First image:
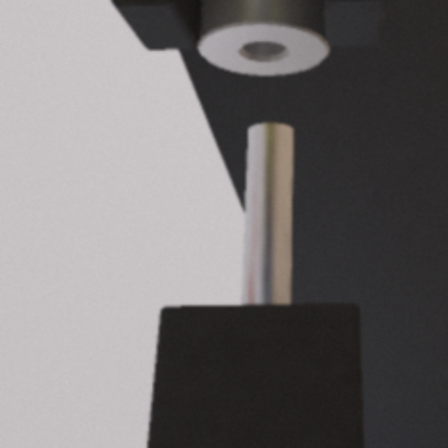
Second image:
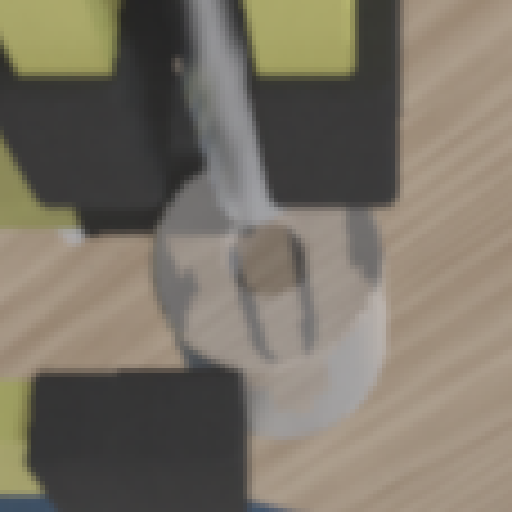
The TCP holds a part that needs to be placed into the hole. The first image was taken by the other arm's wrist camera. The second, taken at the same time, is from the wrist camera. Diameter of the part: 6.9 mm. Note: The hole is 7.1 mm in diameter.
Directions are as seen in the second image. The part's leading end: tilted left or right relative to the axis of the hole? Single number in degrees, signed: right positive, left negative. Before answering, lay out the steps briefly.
Leading end at (254, 186)
30 mm back along its center line: (218, 24)
If it were straight, that would be at (218, 24)
The difference has a component of 0.0 px right
At about 14.54 px/mm, that's 0.0 / 14.54 = 0.0 mm
Its tail end leans asin(0.0 / 30) = 0° that way
Final answer: 0

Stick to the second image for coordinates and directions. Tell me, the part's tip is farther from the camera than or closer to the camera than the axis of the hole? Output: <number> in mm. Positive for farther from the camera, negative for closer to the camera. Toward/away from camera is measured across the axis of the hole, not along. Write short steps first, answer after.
The second image: leading end at (254, 186), hole at (266, 255)
The first image: leading end at (271, 130), hole at (264, 51)
Let g be the gap along the axis, d the offset away from the second image's camera, and s the offset to the right in the second image
s ≈ 0.3 mm
In the second image it looks 6.0 mm out along the axis: 0.34 g + 0.94 d = 6.0
In the first image it looks 12.1 mm out along the axis: 0.92 g - 0.13 d + 0.37 s = 12.1
Solving: g = 13.3 mm, d = 1.6 mm
Final answer: 1.6
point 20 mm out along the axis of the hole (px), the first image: (259, 173)
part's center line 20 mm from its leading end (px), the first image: (267, 267)
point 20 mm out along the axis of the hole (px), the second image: (247, 172)
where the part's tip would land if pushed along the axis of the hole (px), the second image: (266, 239)
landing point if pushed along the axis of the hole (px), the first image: (273, 51)
